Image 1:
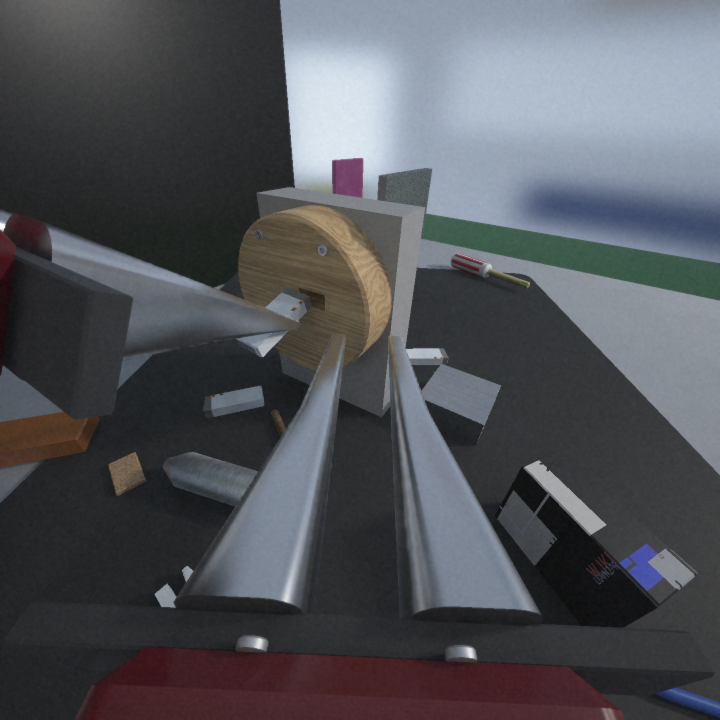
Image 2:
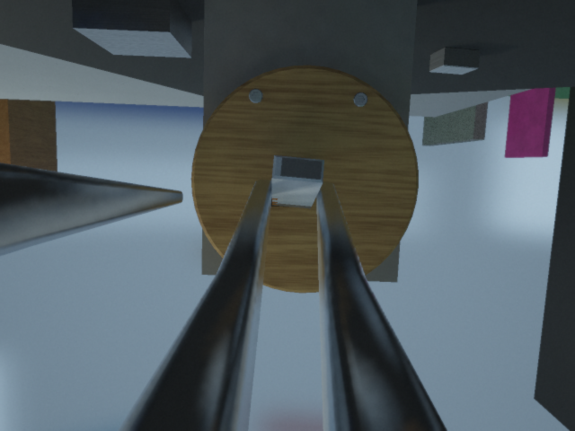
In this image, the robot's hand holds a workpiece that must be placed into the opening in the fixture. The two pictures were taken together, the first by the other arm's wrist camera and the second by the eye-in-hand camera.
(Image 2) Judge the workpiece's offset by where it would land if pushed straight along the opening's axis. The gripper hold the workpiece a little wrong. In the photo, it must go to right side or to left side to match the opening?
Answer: Left side
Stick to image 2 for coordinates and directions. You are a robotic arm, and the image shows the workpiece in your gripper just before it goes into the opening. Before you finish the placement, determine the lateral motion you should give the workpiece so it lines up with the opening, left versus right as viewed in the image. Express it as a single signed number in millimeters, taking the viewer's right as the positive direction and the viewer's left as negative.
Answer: -6.5 mm
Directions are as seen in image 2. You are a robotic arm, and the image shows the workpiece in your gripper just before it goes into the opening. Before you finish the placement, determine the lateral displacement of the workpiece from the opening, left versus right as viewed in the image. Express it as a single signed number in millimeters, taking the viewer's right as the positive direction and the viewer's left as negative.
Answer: +6.5 mm
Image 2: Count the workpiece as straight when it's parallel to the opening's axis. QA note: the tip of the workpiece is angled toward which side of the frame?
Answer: Left
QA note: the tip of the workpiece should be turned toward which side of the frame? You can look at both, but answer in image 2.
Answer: Right
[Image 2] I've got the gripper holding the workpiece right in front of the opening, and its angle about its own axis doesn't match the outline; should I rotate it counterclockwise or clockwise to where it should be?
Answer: Rotate it 3.0° counterclockwise.
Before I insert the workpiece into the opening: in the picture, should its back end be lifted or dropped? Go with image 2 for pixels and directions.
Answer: Dropped
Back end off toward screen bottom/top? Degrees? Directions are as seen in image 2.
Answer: Toward screen top, 17.7°
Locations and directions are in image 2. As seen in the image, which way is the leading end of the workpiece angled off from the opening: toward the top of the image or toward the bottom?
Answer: bottom
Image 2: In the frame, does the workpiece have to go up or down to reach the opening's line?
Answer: It has to go up in the frame.
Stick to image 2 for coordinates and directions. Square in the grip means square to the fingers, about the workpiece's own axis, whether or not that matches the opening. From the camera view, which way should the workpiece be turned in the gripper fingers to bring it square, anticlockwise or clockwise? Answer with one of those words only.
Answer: anticlockwise
